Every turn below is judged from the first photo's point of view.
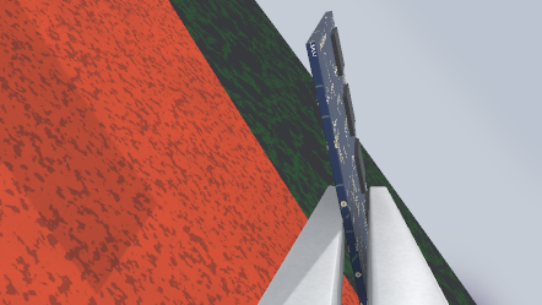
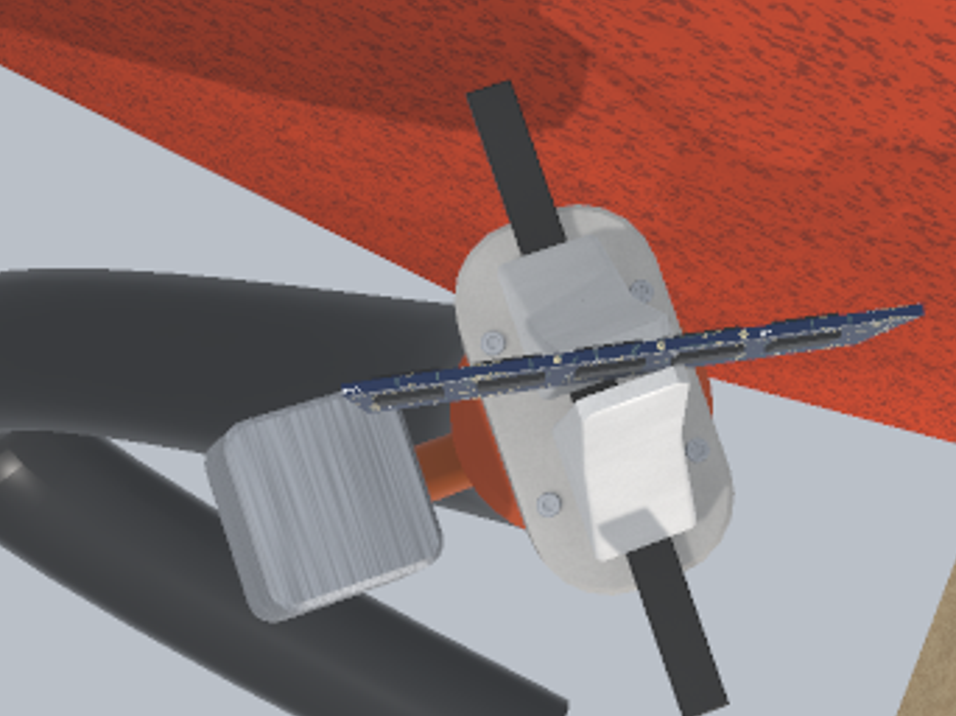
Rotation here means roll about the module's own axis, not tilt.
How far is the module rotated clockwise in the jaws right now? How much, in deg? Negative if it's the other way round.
-12
